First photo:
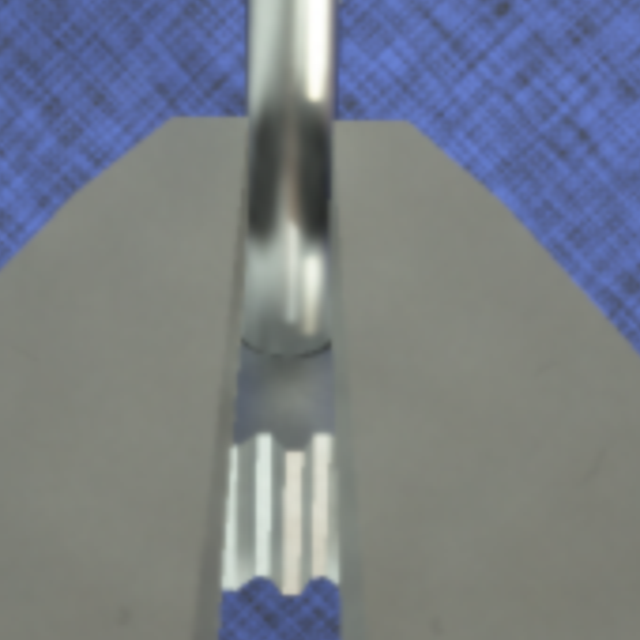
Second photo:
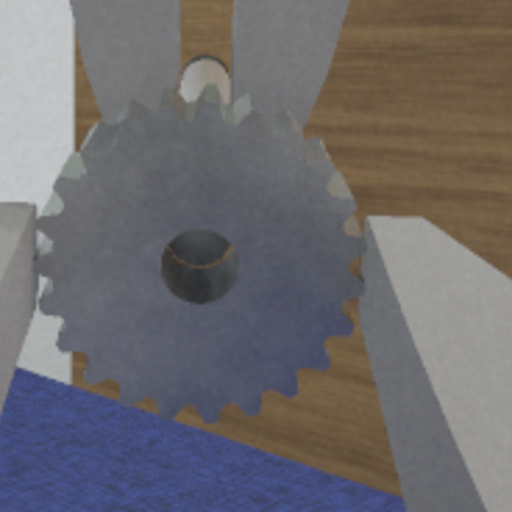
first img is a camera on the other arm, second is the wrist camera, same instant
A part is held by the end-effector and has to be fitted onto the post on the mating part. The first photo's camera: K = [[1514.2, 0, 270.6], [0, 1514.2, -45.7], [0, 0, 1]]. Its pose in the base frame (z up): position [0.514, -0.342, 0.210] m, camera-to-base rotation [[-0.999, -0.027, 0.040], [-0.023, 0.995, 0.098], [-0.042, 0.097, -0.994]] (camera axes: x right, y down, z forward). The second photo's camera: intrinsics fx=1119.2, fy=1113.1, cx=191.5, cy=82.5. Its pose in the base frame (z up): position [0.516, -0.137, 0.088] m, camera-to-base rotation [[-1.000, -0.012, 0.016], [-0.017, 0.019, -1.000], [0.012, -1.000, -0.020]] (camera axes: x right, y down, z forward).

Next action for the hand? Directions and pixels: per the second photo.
It's lined up and straight, so slide it straight on.
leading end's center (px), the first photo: (288, 334)
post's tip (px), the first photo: (286, 332)
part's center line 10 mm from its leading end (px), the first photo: (286, 425)
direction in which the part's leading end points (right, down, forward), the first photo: [0.01, -0.97, -0.23]
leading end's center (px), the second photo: (200, 233)
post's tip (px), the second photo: (199, 234)
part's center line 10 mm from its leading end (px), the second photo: (199, 256)
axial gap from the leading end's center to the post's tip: 0.0002 m
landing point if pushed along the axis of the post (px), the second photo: (200, 233)
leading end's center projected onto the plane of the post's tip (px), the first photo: (288, 332)
